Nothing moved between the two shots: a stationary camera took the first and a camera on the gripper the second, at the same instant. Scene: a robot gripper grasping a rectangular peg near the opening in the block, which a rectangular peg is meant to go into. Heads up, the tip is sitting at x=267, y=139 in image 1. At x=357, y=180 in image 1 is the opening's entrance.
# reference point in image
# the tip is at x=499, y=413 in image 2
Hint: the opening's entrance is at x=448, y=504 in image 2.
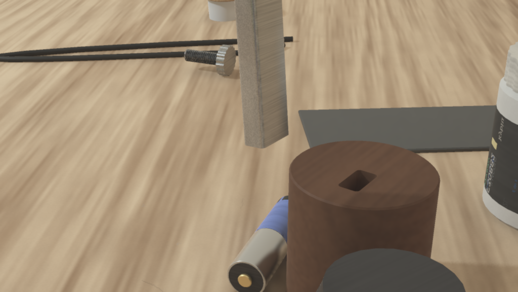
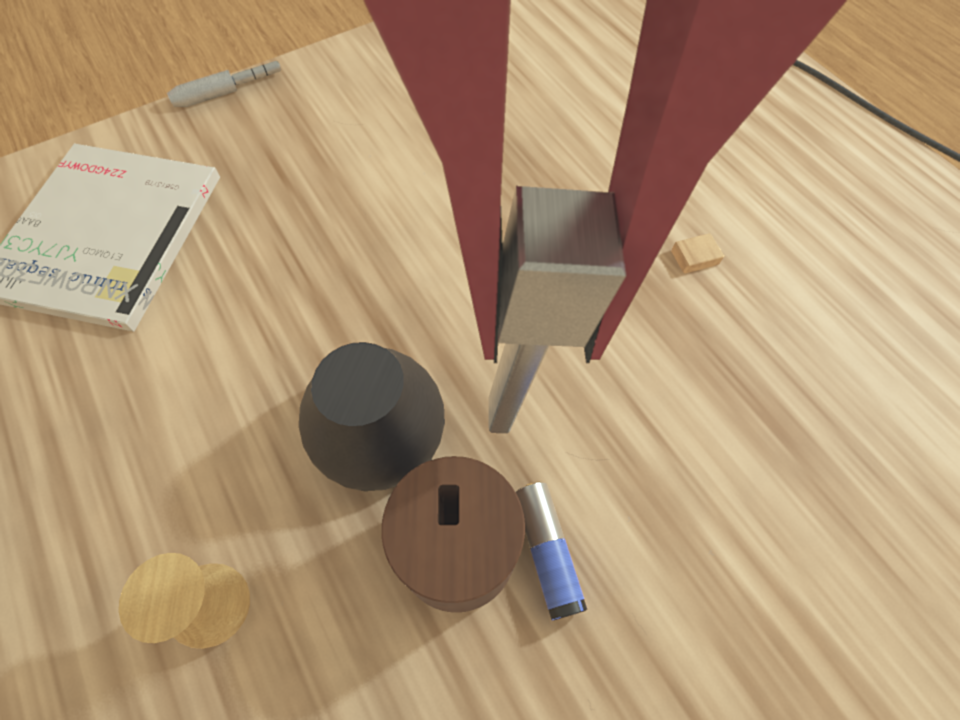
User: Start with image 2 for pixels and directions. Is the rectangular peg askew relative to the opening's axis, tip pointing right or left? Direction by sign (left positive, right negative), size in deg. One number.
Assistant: 5.5
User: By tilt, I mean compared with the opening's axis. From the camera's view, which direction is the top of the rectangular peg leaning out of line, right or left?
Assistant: Right
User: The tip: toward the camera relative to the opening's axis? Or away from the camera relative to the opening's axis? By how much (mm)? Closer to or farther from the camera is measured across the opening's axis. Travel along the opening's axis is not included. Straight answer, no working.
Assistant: Away, 25.3 mm
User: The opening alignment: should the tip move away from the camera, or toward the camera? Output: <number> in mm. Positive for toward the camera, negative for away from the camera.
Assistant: 25.3
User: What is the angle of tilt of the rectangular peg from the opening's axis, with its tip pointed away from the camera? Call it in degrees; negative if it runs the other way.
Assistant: 1.1
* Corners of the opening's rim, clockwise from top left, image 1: x=336, y=185, x=358, y=169, x=378, y=175, x=357, y=192
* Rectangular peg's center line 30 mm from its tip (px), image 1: x=260, y=36
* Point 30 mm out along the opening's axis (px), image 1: x=364, y=89
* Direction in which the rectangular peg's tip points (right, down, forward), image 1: [0.06, 0.93, 0.36]
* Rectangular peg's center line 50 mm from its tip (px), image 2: x=525, y=344
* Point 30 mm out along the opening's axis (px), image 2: x=444, y=481
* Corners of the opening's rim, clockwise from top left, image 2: x=438, y=484, x=459, y=484, x=459, y=525, x=437, y=525
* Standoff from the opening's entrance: 18.8 mm
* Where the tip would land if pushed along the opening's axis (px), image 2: x=497, y=433
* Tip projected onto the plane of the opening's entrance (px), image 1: x=266, y=196
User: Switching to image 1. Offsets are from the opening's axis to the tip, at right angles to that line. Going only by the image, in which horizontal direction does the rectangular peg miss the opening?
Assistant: Leftward
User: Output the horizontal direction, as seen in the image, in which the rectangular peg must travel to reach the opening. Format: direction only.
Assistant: right
